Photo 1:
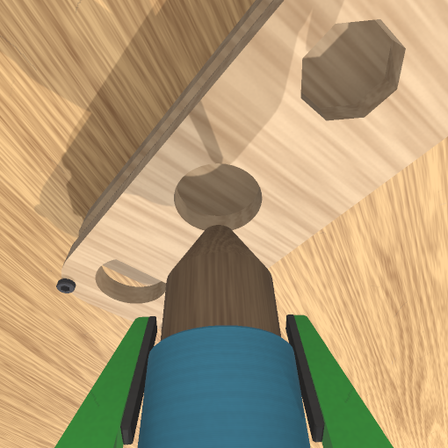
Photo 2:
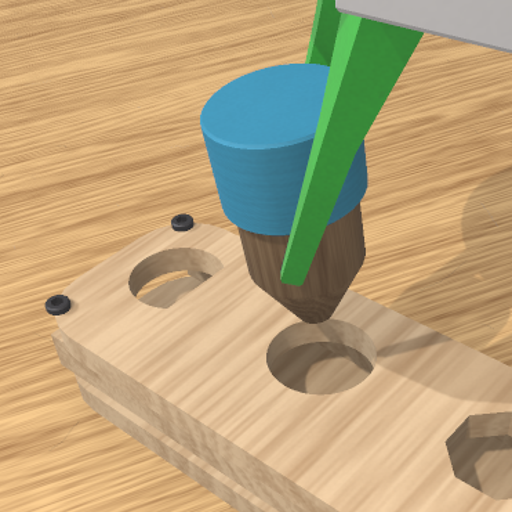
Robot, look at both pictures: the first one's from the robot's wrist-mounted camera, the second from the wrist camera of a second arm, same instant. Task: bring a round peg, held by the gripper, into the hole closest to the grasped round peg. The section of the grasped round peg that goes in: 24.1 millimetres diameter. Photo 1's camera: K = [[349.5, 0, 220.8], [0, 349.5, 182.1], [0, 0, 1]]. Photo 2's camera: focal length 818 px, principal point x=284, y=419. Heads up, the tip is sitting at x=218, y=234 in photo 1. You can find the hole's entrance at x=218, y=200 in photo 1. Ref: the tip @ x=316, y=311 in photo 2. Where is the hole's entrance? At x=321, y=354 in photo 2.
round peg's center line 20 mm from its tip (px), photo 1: x=220, y=307
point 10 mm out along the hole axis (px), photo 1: x=218, y=224
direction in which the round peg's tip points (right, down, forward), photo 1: [-0.03, -0.68, 0.73]
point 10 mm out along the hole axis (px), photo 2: x=320, y=321
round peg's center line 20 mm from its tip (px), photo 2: x=302, y=235
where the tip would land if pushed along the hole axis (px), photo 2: x=317, y=355
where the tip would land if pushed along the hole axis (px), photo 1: x=218, y=202
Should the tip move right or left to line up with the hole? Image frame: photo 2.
right
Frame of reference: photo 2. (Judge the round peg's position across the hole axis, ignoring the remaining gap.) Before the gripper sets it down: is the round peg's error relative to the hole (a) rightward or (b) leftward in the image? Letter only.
b
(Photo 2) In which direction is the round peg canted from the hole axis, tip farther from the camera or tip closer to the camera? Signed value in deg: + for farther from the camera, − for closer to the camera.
1
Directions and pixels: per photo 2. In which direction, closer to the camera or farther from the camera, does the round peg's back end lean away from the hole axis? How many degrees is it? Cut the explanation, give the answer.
1 degree closer
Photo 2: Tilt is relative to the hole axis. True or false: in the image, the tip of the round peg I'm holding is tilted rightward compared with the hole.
True
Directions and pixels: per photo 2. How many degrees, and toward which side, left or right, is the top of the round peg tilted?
7 degrees, left
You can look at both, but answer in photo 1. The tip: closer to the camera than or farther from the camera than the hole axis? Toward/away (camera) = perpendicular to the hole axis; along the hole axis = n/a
farther
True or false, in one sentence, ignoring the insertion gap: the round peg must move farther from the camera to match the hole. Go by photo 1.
False, it must not move farther from the camera.
